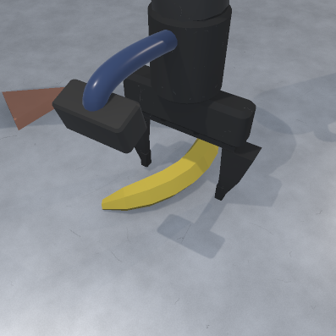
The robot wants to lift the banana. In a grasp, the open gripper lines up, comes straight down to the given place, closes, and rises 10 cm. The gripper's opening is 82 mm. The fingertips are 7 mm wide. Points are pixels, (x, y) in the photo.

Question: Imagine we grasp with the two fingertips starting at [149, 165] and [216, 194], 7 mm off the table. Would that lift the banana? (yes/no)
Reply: yes
